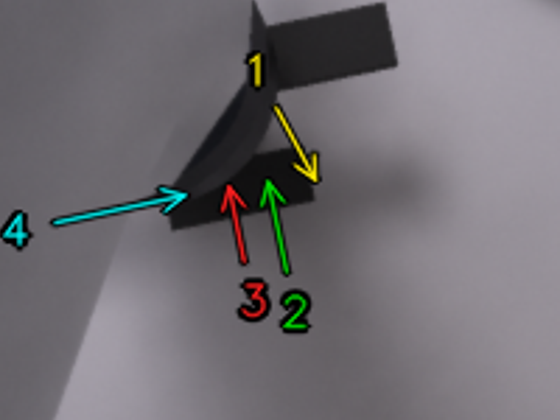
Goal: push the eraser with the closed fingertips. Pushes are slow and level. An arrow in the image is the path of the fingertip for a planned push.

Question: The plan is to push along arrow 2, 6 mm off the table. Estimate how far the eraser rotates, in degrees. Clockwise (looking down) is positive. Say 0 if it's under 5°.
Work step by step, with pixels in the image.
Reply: The push goes from [286, 272] to [268, 182].
In the image, it goes mostly up.
The center of mass is at [239, 187].
The push's line passes right of the center of mass.
Pushing up, right of the center of mass, turns it counterclockwise.
Answer: -26
